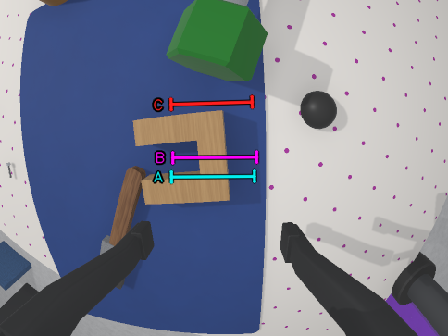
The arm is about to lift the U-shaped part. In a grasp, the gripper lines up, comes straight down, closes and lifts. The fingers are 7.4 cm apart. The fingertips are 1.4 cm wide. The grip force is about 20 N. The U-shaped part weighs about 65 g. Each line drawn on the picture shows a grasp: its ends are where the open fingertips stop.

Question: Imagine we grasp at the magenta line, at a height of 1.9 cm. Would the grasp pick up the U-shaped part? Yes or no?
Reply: Yes
